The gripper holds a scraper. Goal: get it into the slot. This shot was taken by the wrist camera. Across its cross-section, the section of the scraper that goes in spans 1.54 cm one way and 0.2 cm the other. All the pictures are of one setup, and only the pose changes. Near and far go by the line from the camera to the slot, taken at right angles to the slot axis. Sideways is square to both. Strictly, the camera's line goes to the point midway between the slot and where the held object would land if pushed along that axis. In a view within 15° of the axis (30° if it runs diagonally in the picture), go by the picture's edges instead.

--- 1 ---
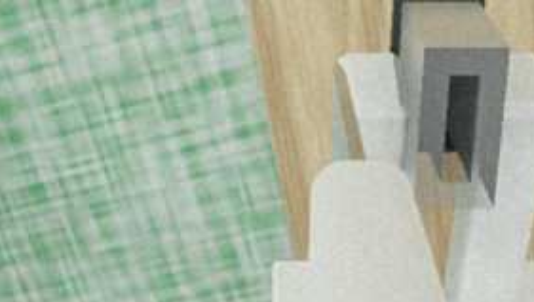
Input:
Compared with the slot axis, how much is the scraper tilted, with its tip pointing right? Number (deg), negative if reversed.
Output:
0.4
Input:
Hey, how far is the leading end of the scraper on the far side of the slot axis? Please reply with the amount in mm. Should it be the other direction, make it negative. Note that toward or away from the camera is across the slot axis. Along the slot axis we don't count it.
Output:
-12.5
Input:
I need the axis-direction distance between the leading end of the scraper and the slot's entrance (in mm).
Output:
2.4

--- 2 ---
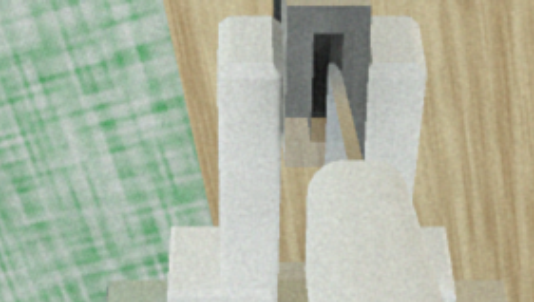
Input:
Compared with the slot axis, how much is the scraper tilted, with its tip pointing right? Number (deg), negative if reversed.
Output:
0.0
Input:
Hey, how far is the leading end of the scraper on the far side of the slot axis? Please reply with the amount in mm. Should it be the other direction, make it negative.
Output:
0.2
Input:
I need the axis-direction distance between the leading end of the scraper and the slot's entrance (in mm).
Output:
9.6

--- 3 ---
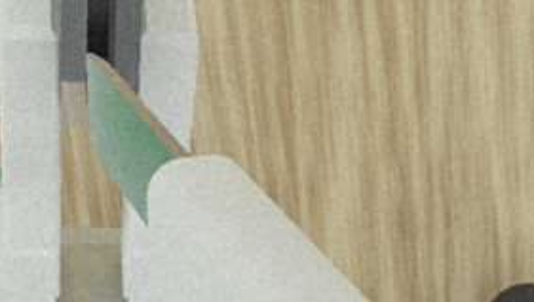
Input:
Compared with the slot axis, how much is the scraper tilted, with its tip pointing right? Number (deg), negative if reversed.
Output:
-12.1
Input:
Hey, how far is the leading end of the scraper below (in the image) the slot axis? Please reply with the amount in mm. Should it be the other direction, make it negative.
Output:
-0.1
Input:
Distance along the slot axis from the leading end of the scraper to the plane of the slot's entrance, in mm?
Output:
Hard to tell from nearly end-on: probably 20 to 45 mm. A look from the side would settle it.

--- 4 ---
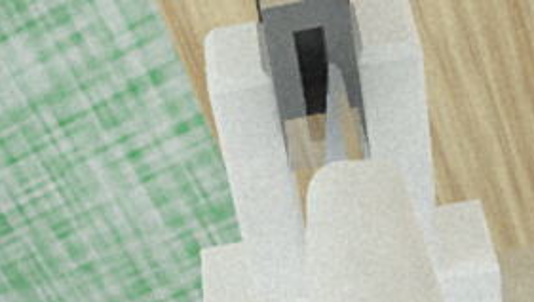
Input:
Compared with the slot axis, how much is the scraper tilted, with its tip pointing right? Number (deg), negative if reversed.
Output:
0.0
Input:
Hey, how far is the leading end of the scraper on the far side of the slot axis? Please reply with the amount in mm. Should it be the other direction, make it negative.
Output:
3.3
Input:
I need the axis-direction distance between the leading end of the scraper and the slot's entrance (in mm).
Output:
2.0

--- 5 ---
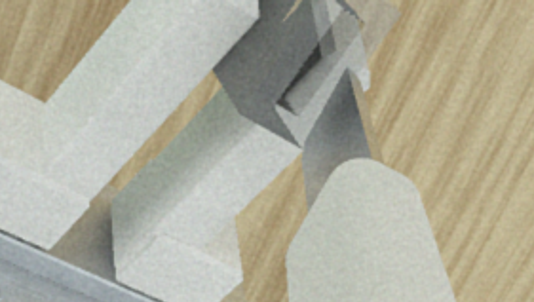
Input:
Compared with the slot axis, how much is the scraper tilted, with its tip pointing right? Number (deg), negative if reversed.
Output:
6.7
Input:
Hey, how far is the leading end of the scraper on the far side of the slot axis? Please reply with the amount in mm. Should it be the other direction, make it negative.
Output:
4.4
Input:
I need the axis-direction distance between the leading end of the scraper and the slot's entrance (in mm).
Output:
4.4
